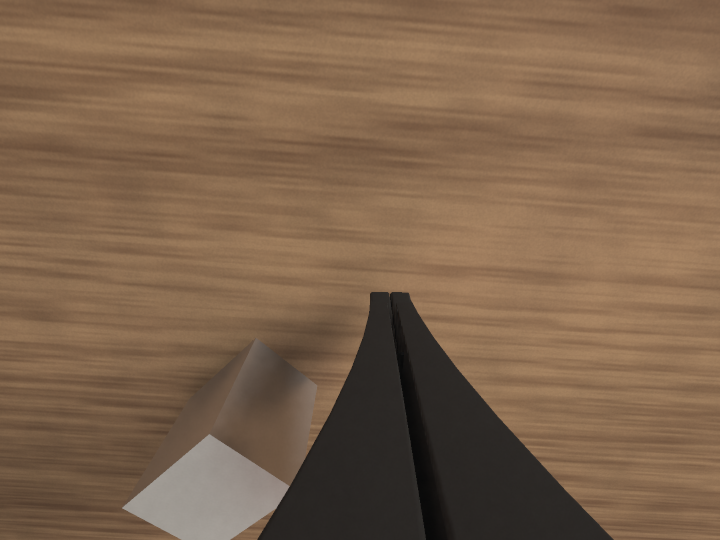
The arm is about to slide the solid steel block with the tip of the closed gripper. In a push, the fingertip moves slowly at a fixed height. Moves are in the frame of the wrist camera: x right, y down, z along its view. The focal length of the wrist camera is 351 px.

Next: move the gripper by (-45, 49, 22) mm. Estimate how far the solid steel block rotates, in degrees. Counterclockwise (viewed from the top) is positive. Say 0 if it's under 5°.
-47

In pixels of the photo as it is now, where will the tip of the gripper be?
(275, 430)

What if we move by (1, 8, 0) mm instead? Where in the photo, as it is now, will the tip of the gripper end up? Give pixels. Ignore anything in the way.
(390, 340)

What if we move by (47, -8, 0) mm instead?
(524, 291)

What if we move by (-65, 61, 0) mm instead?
(202, 490)

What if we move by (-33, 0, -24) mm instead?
(278, 327)

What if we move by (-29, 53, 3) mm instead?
(306, 463)
